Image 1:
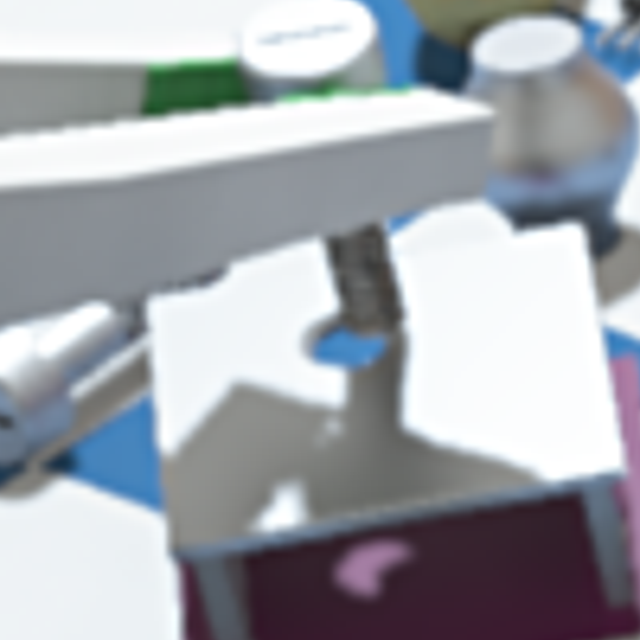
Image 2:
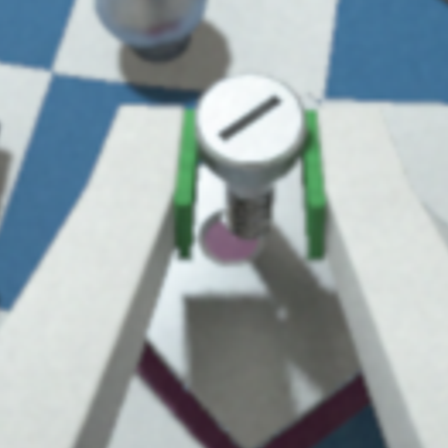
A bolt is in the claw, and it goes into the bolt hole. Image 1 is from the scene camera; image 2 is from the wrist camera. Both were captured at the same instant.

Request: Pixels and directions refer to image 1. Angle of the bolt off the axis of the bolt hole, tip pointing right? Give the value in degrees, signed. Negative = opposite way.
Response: 0
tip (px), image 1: [375, 318]
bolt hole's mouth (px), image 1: [345, 338]
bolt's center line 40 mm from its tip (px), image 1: [305, 36]
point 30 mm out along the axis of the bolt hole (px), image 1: [292, 129]
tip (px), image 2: [248, 220]
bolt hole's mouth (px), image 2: [231, 237]
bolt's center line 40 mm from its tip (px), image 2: [250, 119]
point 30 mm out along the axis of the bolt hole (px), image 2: [229, 168]
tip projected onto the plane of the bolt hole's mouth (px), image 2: [248, 224]
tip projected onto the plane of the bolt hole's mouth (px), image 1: [378, 332]
